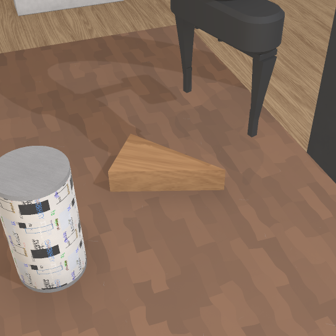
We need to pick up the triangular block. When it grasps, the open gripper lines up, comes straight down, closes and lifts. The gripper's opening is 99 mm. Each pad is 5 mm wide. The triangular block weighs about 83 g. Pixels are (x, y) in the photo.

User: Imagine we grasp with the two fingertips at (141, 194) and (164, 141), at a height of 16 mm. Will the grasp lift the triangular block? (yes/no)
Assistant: yes
